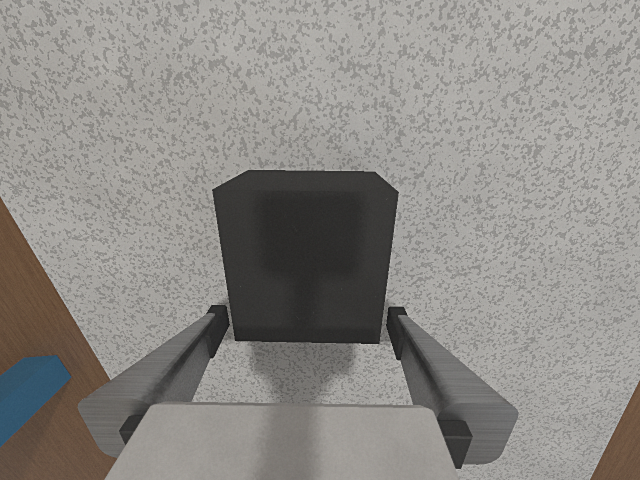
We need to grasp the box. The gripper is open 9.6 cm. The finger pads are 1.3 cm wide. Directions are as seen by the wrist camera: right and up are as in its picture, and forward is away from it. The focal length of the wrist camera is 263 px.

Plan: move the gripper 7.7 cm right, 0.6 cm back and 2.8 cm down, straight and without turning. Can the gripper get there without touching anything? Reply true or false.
false

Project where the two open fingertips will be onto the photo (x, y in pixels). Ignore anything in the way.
(356, 366) and (522, 368)

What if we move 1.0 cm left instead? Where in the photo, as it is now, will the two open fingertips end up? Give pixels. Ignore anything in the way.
(212, 315) and (370, 316)

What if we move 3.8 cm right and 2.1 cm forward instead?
(293, 306) and (434, 307)

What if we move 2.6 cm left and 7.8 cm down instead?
(186, 442) and (344, 445)
